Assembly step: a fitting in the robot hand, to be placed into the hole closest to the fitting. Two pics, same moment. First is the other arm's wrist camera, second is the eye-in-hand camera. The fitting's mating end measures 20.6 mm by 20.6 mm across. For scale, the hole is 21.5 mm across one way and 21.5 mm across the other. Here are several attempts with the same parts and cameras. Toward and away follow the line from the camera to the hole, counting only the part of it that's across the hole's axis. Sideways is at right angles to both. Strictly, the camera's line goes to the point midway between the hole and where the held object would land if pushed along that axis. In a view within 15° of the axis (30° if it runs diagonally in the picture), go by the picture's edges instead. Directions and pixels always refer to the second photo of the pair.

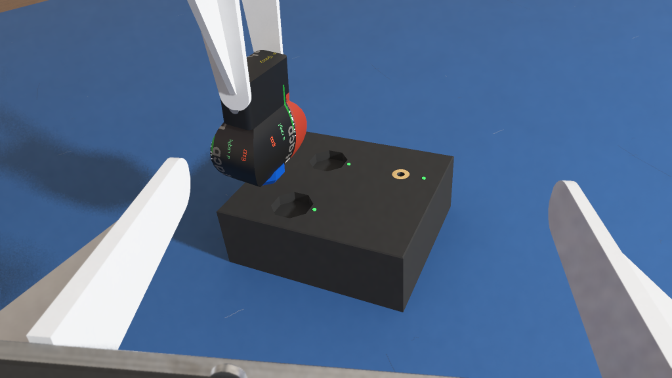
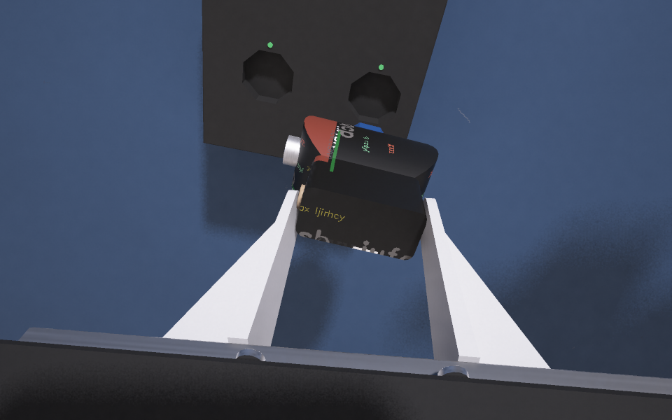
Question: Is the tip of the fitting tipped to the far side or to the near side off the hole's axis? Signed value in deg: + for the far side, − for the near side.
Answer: +4.4
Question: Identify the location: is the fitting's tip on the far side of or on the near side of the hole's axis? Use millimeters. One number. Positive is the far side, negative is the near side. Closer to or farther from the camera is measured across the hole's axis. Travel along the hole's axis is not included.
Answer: +14.8
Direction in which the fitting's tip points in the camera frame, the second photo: [0.07, -0.50, 0.86]

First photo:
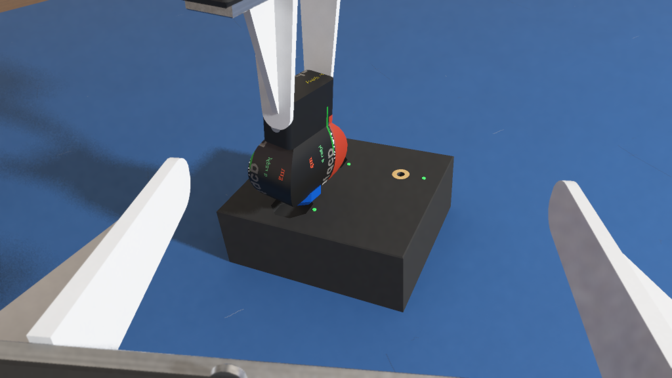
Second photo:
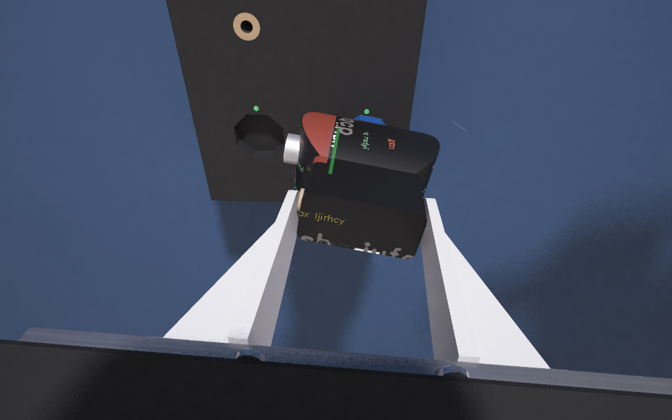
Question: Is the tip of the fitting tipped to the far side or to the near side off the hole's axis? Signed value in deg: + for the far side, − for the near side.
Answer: +5.7
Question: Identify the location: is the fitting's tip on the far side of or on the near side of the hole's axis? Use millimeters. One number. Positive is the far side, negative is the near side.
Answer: -5.8
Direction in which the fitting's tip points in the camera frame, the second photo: [0.08, -0.56, 0.82]

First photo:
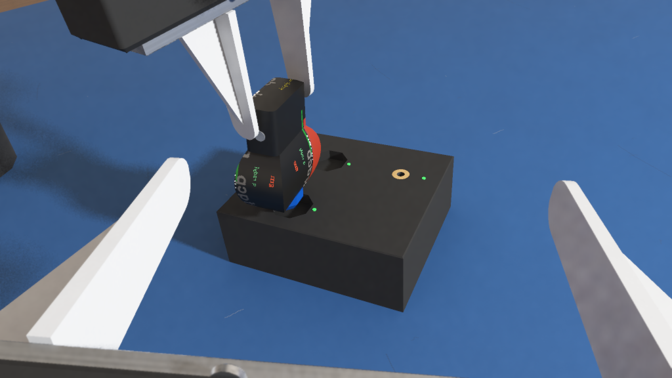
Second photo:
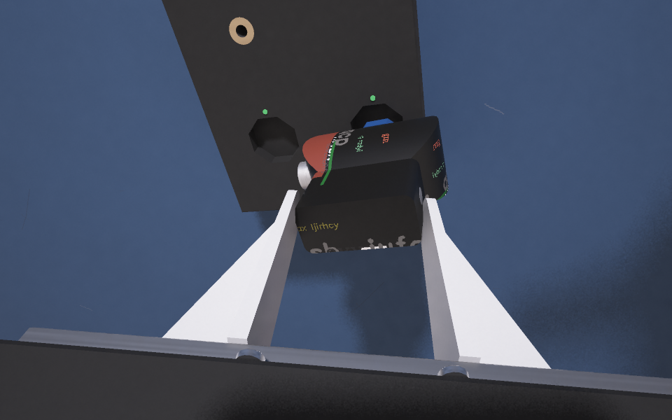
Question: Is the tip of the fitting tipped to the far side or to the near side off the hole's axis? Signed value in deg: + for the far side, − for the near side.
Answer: +2.2
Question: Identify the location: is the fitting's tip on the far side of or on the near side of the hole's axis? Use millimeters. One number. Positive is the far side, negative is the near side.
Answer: +3.2
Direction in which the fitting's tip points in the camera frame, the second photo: [0.22, -0.53, 0.82]

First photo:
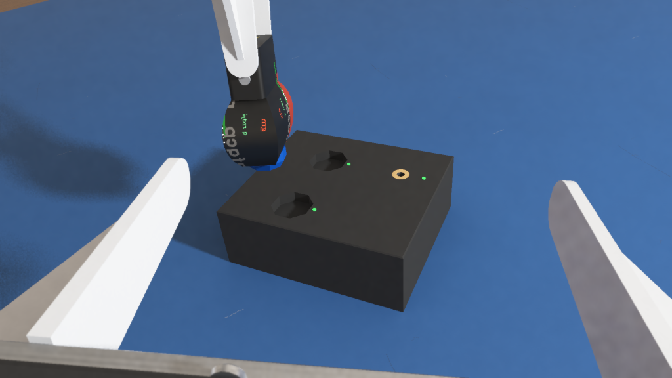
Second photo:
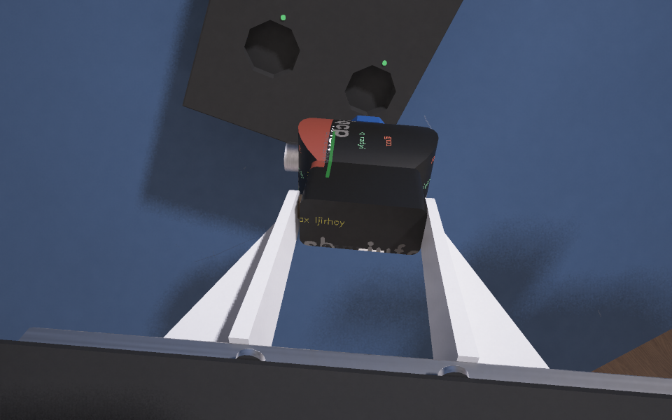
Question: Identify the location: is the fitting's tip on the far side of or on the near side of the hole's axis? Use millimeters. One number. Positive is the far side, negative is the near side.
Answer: +7.7
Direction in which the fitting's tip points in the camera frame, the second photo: [0.08, -0.56, 0.82]

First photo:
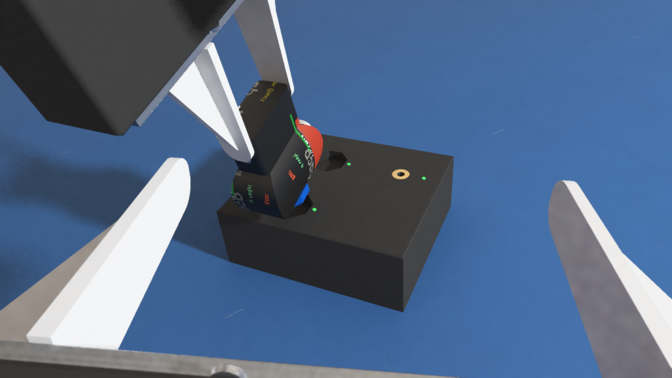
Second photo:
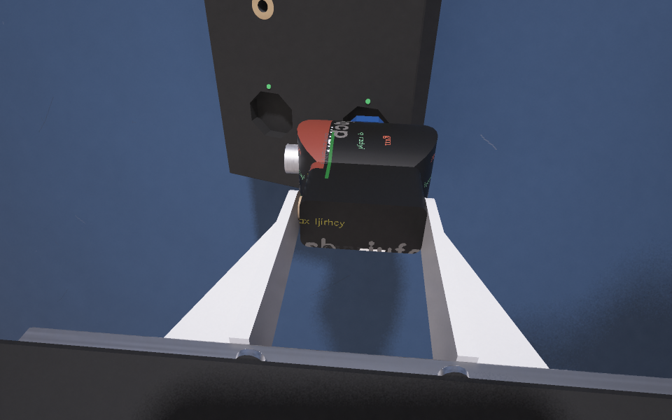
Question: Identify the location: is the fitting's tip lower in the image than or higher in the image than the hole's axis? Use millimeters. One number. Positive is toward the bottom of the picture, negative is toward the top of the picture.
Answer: -1.4
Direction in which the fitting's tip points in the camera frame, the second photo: [0.08, -0.56, 0.82]
